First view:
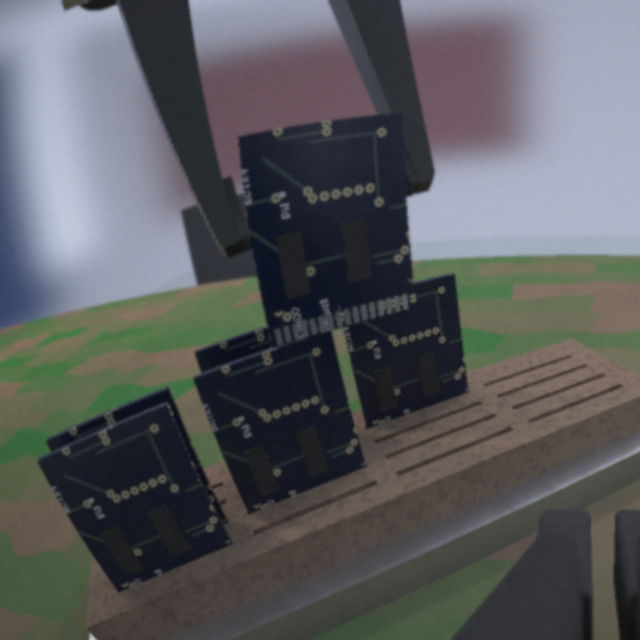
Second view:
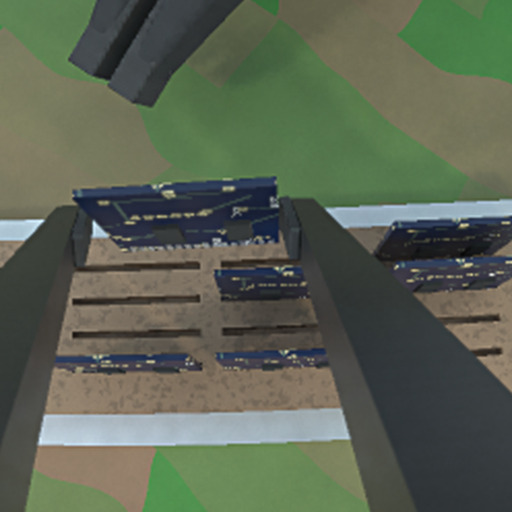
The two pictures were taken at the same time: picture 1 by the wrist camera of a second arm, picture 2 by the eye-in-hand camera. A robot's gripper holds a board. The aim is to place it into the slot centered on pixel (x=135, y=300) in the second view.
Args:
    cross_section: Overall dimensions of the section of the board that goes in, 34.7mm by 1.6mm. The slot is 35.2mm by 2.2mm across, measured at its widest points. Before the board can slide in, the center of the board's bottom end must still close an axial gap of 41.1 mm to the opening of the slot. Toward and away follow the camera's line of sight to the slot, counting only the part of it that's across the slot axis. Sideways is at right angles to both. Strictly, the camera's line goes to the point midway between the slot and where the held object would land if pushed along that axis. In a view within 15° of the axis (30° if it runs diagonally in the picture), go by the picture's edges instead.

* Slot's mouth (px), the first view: (442, 435)
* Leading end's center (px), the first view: (345, 326)
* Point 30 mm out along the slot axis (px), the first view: (426, 336)
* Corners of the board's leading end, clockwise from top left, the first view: (271, 346), (414, 306), (416, 308), (272, 348)
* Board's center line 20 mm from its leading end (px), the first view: (332, 238)
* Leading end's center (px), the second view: (201, 244)
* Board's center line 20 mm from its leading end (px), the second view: (190, 222)
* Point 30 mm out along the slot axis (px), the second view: (116, 282)
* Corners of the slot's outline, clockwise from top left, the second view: (72, 298), (200, 294), (200, 302), (72, 306)
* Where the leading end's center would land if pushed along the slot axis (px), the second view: (212, 275)
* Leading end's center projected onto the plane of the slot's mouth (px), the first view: (380, 473)
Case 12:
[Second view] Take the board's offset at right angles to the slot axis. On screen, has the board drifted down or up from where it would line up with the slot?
Up
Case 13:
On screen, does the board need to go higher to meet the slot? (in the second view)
No
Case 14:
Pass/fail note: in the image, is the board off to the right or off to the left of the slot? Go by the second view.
Off to the right
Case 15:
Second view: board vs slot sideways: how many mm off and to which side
21 mm, right
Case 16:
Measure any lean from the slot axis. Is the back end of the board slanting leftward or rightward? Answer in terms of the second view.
It slants leftward.
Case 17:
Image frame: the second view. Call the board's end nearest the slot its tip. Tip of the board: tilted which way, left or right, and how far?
2° to the right
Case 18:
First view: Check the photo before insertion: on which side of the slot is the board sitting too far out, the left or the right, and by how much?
The left, 19 mm
